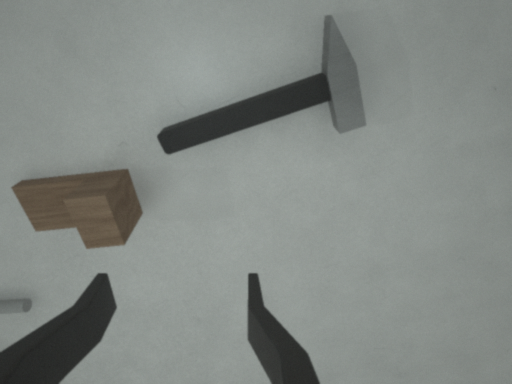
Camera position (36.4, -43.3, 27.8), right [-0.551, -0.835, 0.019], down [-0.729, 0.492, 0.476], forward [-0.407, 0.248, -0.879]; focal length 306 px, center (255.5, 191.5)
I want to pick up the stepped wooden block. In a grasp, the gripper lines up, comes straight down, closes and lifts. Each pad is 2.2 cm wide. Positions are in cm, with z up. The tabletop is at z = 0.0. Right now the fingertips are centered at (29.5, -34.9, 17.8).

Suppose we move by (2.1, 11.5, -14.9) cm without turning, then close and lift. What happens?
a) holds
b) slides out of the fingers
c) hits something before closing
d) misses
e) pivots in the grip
a

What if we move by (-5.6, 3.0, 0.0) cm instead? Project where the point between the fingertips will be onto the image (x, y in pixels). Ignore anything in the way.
(205, 374)

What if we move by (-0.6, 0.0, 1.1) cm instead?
(185, 320)

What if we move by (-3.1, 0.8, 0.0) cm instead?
(208, 335)

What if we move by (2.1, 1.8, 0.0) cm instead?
(117, 279)

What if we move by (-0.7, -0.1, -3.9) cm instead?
(203, 245)

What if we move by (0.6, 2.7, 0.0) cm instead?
(126, 307)

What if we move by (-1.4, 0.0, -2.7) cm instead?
(207, 269)

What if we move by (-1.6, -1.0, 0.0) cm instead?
(219, 303)
